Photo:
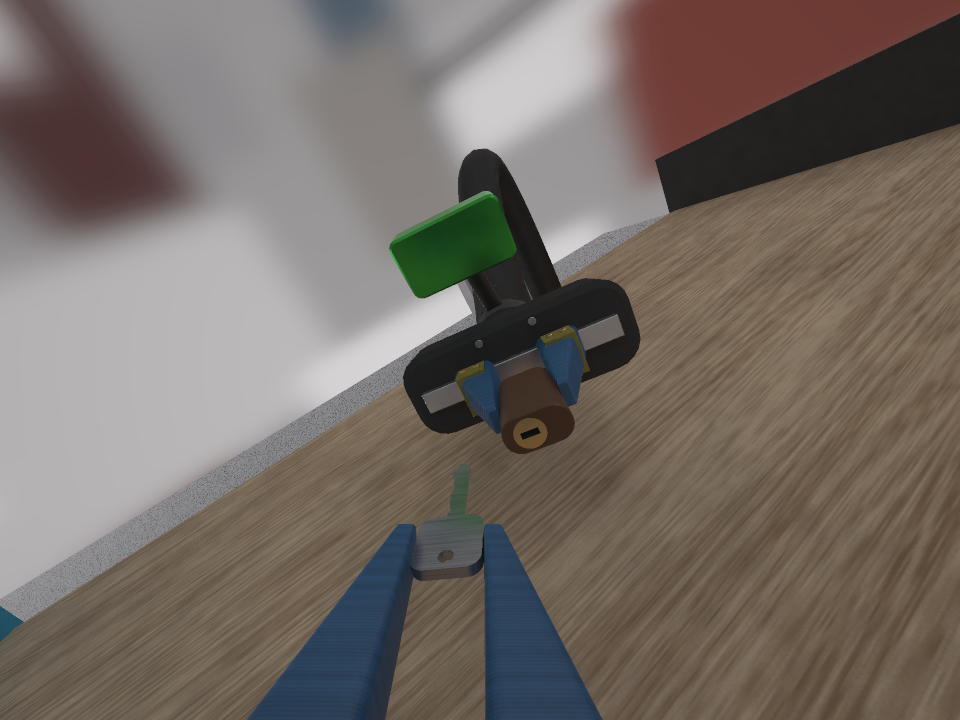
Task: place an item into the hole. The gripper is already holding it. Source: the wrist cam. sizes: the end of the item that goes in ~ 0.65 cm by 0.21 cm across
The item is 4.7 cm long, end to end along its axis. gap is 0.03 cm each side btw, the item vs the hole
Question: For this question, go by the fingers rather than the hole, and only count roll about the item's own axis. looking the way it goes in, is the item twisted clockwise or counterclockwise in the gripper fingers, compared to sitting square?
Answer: counterclockwise
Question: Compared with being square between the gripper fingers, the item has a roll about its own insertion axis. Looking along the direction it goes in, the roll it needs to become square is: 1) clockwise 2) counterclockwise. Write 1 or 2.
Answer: 1
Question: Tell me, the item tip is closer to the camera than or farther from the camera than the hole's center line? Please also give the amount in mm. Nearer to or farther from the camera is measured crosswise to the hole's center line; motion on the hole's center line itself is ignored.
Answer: 12.5 mm farther
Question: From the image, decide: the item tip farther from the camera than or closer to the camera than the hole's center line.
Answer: farther
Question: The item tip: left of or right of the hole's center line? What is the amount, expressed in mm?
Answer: 25.1 mm left
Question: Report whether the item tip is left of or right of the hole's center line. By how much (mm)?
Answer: 25.1 mm left
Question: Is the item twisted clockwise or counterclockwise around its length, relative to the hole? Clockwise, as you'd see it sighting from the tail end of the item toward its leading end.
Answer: clockwise
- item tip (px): (463, 466)
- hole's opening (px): (530, 433)
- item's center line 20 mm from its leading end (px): (457, 500)
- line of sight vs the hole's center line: 28 degrees
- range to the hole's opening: 12.6 cm
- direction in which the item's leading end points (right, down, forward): [0.05, -0.23, 0.97]
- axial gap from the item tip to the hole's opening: 1.4 mm
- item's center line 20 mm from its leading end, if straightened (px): (458, 502)
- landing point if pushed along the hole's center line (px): (463, 464)
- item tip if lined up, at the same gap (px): (530, 435)
